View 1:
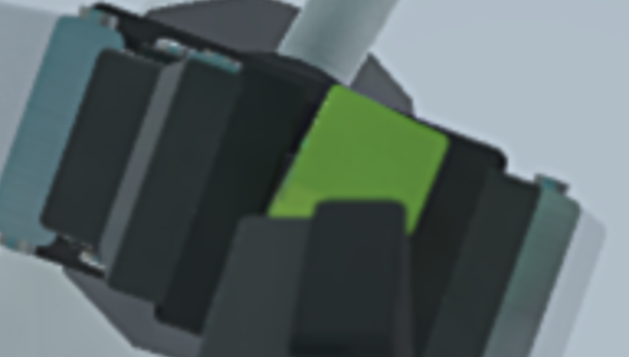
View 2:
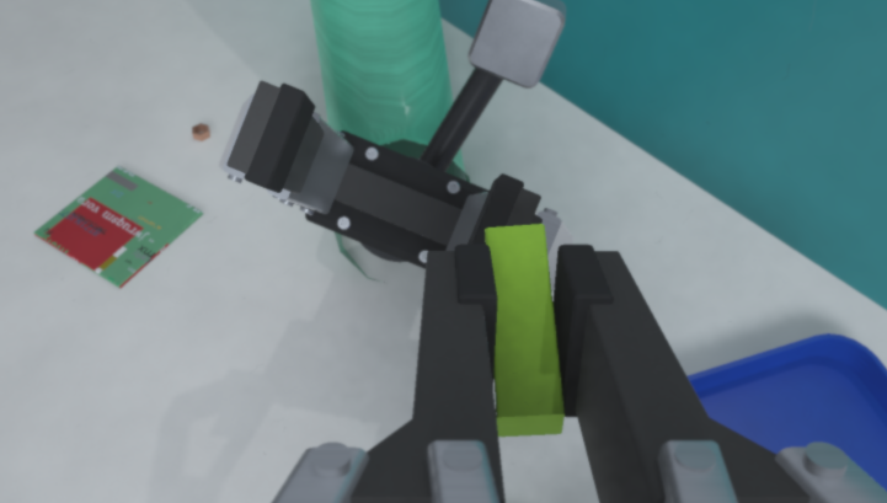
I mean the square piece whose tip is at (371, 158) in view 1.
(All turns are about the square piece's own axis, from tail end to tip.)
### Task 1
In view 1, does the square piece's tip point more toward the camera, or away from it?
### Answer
Toward

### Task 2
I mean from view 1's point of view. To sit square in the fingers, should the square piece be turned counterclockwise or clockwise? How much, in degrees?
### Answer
6 degrees counterclockwise
